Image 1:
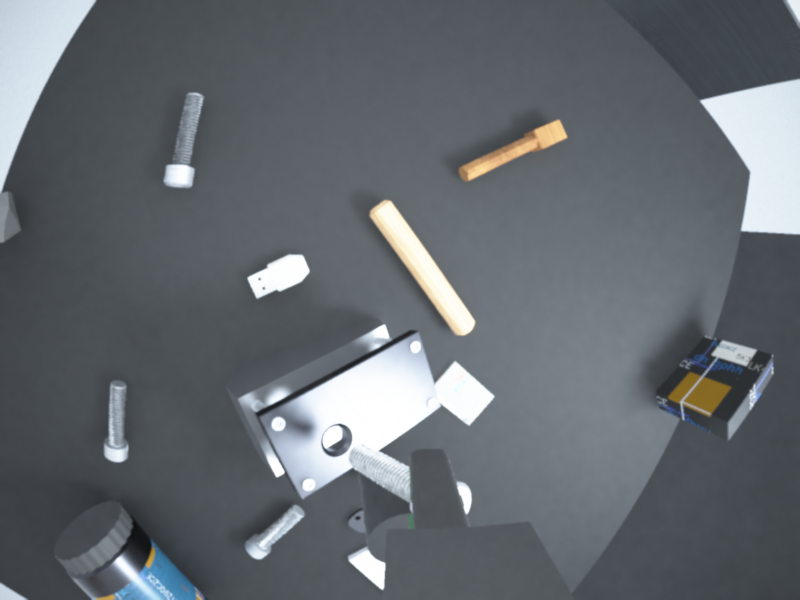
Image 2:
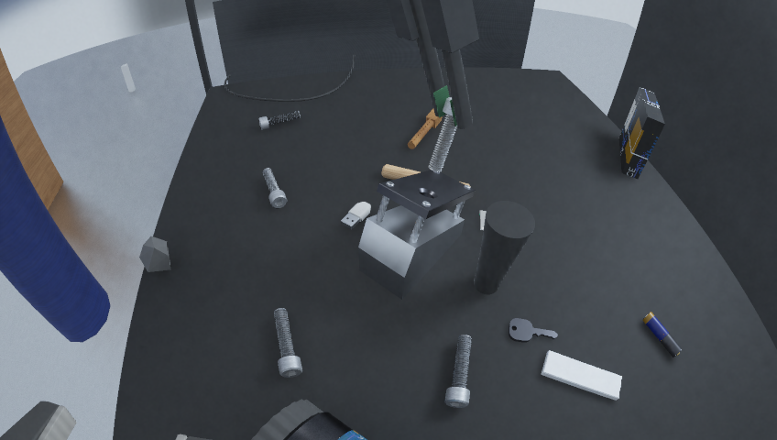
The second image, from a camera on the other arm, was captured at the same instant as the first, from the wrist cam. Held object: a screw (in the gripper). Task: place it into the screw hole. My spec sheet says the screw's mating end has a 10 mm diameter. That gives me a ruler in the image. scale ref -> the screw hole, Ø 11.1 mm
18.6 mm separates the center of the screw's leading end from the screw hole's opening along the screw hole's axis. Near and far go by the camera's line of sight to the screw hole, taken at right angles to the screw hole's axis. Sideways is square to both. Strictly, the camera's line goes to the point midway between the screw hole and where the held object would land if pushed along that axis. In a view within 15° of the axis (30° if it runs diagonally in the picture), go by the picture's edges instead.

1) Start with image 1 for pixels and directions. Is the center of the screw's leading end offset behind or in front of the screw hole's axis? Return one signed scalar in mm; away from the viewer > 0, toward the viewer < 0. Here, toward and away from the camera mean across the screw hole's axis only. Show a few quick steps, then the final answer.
Image 1: tip at (358, 455), screw hole at (337, 440)
Image 2: tip at (434, 169), screw hole at (427, 193)
Let g be the gap along the axis, d the offset away from image 1's camera, and s the offset downward in image 1
s ≈ 0.7 mm
In image 1 it looks 9.7 mm out along the axis: 0.56 g + 0.83 d = 9.7
In image 2 it looks 17.1 mm out along the axis: 0.94 g + 0.04 d - 0.35 s = 17.1
Solving: g = 18.5 mm, d = -0.8 mm
Final answer: -0.8
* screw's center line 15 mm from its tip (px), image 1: (382, 469)
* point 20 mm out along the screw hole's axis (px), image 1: (363, 456)
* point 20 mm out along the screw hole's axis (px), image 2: (436, 167)
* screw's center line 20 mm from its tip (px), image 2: (444, 142)
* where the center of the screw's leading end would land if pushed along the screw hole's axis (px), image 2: (426, 193)
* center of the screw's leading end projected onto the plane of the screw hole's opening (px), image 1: (335, 440)
